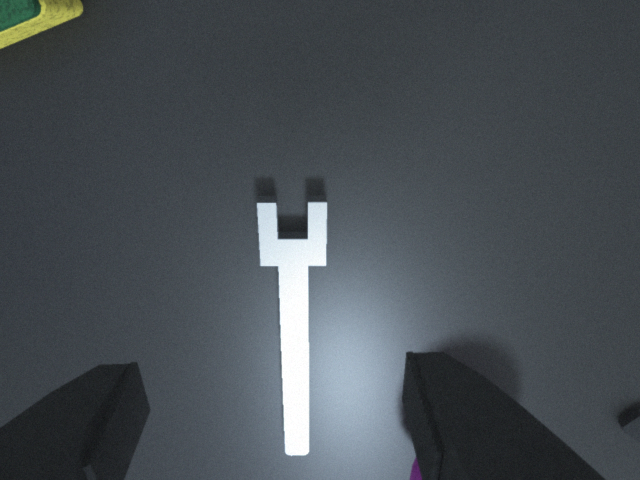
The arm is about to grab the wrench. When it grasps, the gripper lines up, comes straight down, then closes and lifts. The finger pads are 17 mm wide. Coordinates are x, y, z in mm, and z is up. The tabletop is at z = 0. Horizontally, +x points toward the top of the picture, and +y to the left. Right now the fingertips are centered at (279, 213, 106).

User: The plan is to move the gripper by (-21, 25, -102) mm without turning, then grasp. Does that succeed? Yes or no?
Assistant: No
